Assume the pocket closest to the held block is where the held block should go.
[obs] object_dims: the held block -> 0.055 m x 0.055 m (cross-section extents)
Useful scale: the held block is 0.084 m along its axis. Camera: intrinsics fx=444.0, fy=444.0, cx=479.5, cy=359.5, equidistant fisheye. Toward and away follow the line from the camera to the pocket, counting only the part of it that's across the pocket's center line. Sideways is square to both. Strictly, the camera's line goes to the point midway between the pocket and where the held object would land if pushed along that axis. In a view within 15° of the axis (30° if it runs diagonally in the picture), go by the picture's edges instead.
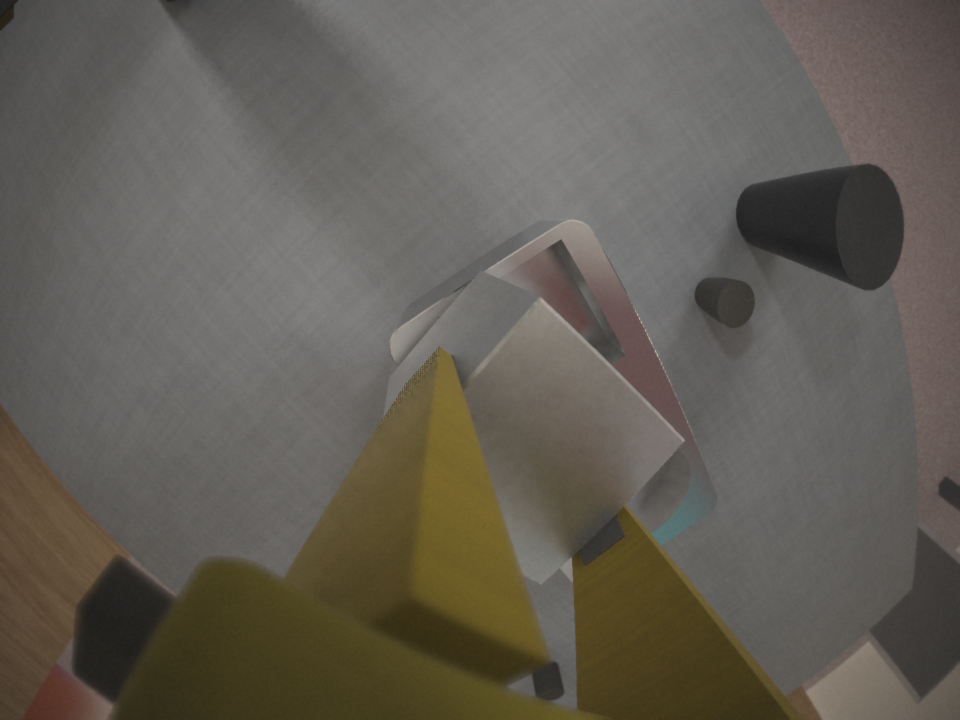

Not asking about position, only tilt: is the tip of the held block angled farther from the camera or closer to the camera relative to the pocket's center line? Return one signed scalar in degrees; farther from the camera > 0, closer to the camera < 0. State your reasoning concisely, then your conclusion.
If it were straight, the held block would be seen about 20° from end-on
It's seen about 19° from end-on
Its rear end leans 20 - 19 = 1° closer to the camera, so its tip points farther from the camera
So: 1
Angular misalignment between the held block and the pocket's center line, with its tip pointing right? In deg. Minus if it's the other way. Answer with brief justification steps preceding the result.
Tip at [485, 367]
50 mm back along its center line: [512, 413]
If it were straight, that would be at [498, 422]
The difference has a component of 16.7 px right
At about 3.34 px/mm, that's 16.7 / 3.34 = 5.0 mm
Its rear end leans asin(5.0 / 50) = 6° that way, so its tip points left
So: -6
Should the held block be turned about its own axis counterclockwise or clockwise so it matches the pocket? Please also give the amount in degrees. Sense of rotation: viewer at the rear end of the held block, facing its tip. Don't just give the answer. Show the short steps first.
Across its tip, its midline runs from [443, 415] to [529, 317]
Matched to the pocket, that would run from [431, 403] to [540, 330]
So it's rolled about 15° counterclockwise
So: Clockwise, 15 degrees
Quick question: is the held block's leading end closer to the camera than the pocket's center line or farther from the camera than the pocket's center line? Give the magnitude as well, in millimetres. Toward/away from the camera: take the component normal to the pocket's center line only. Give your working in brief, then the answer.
Tip at [485, 367], pocket at [537, 336]
Gap along the axis ≈ 4.5 mm
Pushed straight in, it lands at [485, 363]
Its miss has a component of 3.5 px farther from the camera
Scale that way ≈ 2.3 px/mm
Offset = 3.5 / 2.3 = 1.5 mm
So: Farther, 1.5 mm
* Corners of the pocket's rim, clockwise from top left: [438, 317], [561, 239], [626, 355], [514, 425]
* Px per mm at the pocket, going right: 2.4
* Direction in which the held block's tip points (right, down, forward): [-0.15, -0.26, 0.95]
